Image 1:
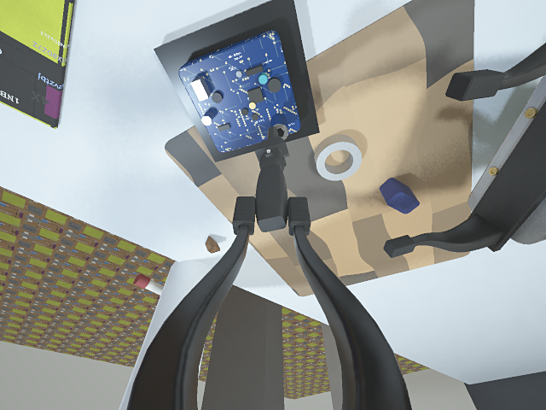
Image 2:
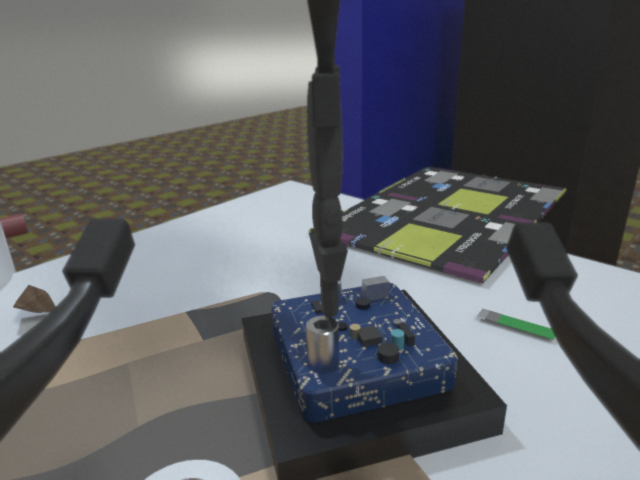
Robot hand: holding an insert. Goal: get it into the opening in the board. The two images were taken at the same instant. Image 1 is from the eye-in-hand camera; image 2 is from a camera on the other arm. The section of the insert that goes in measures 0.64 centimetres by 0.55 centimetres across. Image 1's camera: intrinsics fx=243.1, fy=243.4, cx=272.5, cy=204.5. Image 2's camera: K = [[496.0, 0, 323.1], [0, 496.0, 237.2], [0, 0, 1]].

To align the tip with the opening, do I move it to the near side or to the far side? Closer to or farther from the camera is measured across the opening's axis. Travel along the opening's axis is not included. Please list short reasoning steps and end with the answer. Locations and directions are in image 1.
Image 1: tip at (272, 129), opening at (279, 133)
Image 2: tip at (330, 314), opening at (322, 324)
Let g be the gap along the axis, d the offset away from image 1's camera, and s the offset to the right in image 1
s ≈ -4.3 mm
In image 1 it looks -2.1 mm out along the axis: 0.43 g + 0.9 d + 0.03 s = -2.1
In image 2 it looks 3.4 mm out along the axis: 0.83 g + 0.01 d - 0.56 s = 3.4
Solving: g = 1.2 mm, d = -2.8 mm
Answer: Far side

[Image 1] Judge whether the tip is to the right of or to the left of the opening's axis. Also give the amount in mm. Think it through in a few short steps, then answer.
Tip at (272, 129), opening at (279, 133)
Gap along the axis ≈ 1.2 mm
Pushed straight in, it lands at (272, 128)
Its miss has a component of 6.9 px left
Scale that way ≈ 1.62 px/mm
Offset = 6.9 / 1.62 = 4.3 mm
Answer: 4.3 mm left

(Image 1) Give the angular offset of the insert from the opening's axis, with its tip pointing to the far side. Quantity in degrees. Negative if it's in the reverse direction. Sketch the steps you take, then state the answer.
Tip at (272, 129)
50 mm back along its center line: (272, 177)
If it were straight, that would be at (271, 177)
The difference has a component of 0.3 px to the far side
At about 1.8 px/mm, that's 0.3 / 1.8 = 0.2 mm
Its back end leans asin(0.2 / 50) = 0° that way
Answer: 0

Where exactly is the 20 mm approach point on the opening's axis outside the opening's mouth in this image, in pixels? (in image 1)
(279, 149)

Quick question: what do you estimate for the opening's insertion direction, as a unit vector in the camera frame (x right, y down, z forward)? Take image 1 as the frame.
[0.00, -0.67, 0.75]

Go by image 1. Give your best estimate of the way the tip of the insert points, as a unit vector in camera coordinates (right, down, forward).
[0.00, -0.67, 0.74]

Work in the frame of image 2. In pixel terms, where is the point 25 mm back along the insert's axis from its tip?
(328, 251)

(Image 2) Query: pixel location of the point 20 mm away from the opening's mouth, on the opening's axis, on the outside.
(320, 273)

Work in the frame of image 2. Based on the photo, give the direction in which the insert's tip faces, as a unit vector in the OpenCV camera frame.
[0.03, 0.91, 0.41]

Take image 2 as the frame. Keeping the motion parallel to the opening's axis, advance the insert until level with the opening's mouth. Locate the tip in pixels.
(330, 317)
